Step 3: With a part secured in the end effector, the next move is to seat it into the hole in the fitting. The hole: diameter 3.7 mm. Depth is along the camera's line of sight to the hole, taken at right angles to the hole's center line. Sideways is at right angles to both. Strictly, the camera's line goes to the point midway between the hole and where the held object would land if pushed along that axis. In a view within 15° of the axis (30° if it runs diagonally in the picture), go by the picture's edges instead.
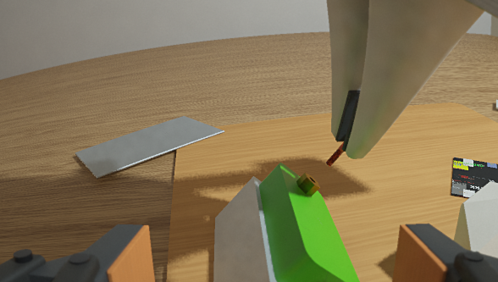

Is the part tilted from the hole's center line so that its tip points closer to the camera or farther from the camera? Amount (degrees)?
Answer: Hard to tell from this view: somewhere between 15 degrees closer and 21 degrees farther. A closer look or another angle would help.

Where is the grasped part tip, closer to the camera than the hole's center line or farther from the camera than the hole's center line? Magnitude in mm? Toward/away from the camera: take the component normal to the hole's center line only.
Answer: Farther, 1 mm

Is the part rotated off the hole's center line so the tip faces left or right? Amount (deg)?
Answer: Right, 2 degrees

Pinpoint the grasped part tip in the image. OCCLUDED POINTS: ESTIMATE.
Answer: (328, 164)

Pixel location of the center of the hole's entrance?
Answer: (312, 180)

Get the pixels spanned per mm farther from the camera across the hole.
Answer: 0.5

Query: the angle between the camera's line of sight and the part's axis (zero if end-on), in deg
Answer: 69 degrees

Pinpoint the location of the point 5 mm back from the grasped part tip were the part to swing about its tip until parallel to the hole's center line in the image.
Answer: (336, 156)

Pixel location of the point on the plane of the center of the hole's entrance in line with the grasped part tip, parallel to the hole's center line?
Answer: (313, 179)
